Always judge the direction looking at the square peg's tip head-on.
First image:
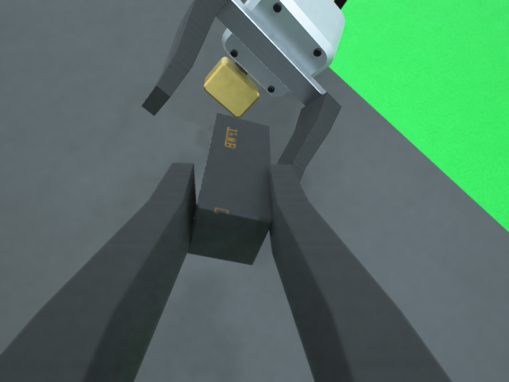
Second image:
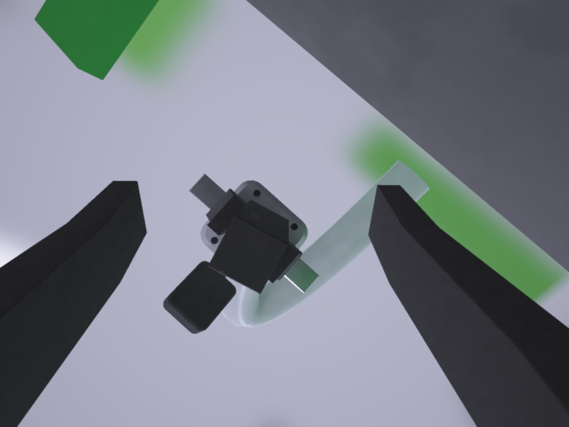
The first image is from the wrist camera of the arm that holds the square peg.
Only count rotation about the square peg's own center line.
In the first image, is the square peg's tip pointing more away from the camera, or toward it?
Away

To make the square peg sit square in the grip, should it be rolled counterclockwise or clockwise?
Clockwise
